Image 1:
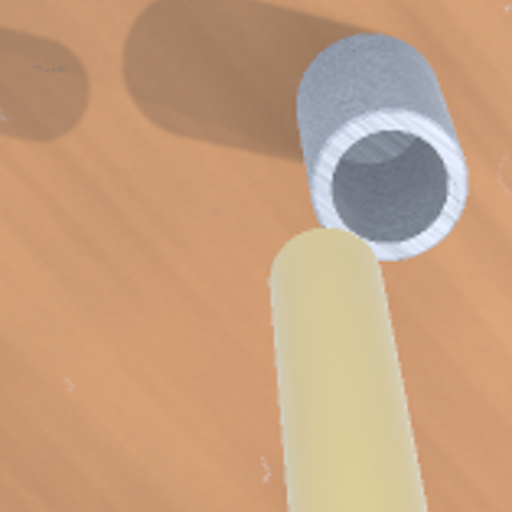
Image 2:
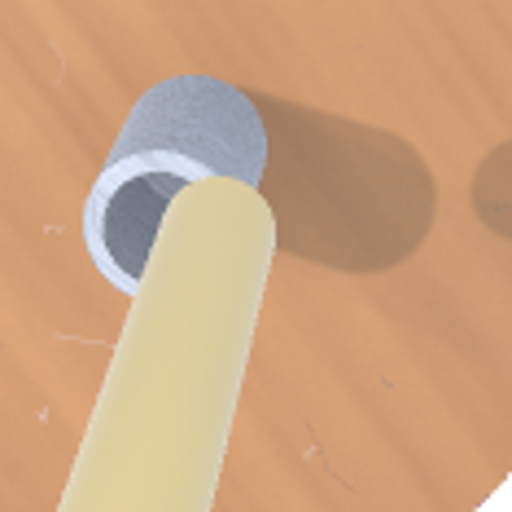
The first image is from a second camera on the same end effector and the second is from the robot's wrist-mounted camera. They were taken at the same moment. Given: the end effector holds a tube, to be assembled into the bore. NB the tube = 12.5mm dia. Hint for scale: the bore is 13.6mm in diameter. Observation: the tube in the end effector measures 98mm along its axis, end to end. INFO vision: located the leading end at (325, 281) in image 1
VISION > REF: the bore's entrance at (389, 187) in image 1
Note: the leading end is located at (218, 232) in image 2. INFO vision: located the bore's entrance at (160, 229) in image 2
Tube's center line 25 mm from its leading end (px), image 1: (338, 370)
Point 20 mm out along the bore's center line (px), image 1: (406, 250)
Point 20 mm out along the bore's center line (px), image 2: (134, 292)
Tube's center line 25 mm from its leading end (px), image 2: (192, 320)
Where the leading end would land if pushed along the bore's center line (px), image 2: (234, 188)
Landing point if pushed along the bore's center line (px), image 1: (317, 234)

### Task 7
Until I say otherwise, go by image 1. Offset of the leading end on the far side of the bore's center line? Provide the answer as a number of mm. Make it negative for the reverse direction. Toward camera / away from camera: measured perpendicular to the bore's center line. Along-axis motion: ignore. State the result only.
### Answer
+3.6

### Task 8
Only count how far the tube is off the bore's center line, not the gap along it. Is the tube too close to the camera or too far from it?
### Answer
Too far

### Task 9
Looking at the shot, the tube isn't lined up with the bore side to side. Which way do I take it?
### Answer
Right

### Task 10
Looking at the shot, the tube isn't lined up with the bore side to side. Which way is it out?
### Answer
Left
